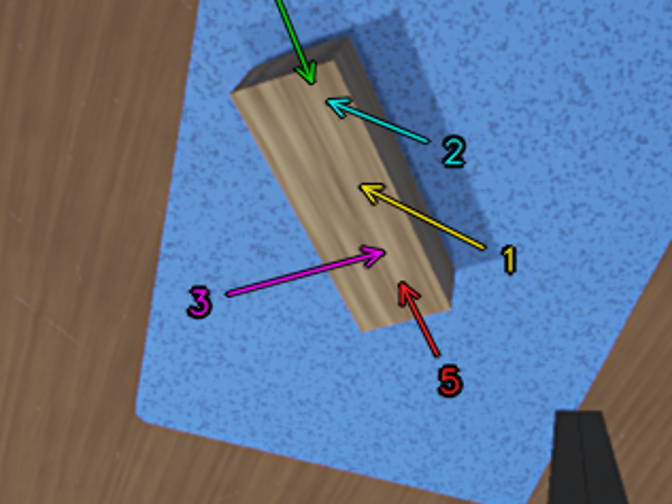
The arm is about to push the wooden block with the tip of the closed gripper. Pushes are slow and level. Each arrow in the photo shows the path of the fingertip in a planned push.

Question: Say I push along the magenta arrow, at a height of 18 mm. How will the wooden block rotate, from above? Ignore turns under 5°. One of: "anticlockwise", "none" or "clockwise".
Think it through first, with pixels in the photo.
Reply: The push goes from [228, 294] to [381, 252].
In the photo, it goes mostly right.
The center of mass is at [355, 192]. Projected to the push's height, it's at [352, 199].
The push's line passes below the center of mass.
Pushing right, below the center of mass, turns it counterclockwise.
Answer: anticlockwise
